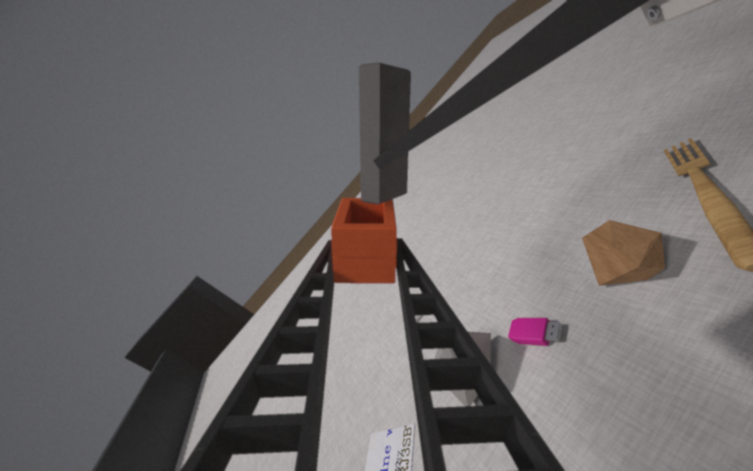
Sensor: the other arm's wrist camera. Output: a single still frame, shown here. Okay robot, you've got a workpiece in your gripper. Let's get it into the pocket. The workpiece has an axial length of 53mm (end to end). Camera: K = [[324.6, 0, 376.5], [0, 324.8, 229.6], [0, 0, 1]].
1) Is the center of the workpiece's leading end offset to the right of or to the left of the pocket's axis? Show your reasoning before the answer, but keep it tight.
Tip at (385, 198), pocket at (365, 210)
Gap along the axis ≈ 2.5 mm
Pushed straight in, it lands at (385, 203)
Its miss has a component of 19.1 px to the right
Scale that way ≈ 2.31 px/mm
Offset = 19.1 / 2.31 = 8.3 mm
Answer: right
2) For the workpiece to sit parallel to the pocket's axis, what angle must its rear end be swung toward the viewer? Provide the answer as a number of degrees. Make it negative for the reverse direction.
3
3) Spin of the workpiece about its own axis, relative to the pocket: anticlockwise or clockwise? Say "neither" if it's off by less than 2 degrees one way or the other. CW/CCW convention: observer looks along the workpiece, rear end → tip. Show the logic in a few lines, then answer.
Across its tip, its midline runs from (378, 197) to (392, 199)
Matched to the pocket, that would run from (376, 198) to (393, 198)
So it's rolled about 33° clockwise
Answer: clockwise
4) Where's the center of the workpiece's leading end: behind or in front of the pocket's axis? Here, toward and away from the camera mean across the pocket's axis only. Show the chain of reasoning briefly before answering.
Tip at (385, 198), pocket at (365, 210)
Gap along the axis ≈ 2.5 mm
Pushed straight in, it lands at (385, 203)
Its miss has a component of 7.2 px away from the viewer
Scale that way ≈ 0.73 px/mm
Offset = 7.2 / 0.73 = 9.9 mm
Answer: behind
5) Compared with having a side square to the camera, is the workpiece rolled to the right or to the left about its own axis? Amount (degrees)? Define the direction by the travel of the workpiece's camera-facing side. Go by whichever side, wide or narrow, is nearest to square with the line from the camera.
32 degrees left
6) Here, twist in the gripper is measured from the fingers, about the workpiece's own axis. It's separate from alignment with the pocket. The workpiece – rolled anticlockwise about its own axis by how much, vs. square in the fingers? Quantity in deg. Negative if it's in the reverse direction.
-26
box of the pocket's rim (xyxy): [343, 200, 384, 223]
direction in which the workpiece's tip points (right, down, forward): [0.00, 0.95, 0.33]
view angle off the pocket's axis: 71 degrees
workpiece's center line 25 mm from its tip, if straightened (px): (385, 140)
